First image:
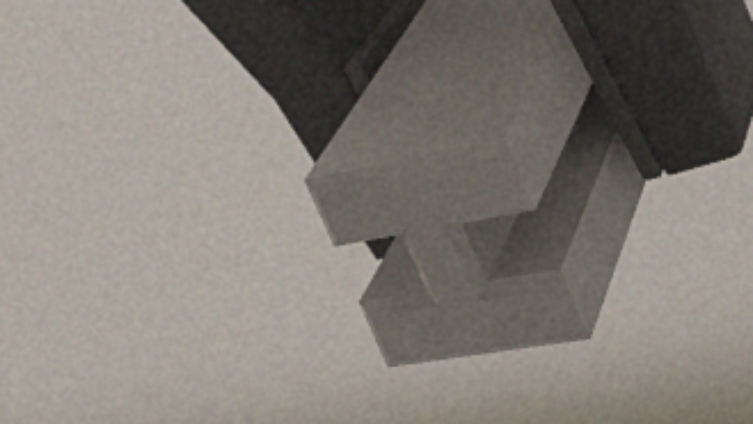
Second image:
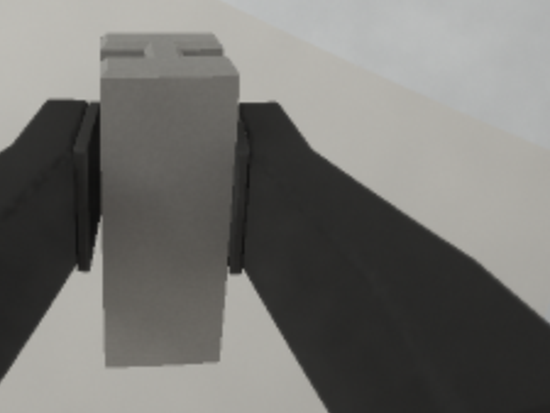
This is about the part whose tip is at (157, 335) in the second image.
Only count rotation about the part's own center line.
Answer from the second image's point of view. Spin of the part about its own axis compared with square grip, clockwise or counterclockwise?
Counterclockwise
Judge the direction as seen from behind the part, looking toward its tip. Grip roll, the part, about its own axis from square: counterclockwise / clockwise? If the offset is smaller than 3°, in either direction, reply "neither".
Counterclockwise
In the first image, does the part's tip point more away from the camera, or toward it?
Toward
